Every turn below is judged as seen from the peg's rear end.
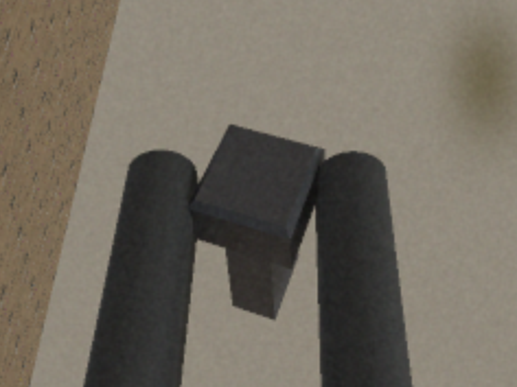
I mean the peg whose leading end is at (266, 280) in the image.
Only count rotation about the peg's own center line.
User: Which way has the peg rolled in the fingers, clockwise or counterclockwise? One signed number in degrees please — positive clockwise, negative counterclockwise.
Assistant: +19.7
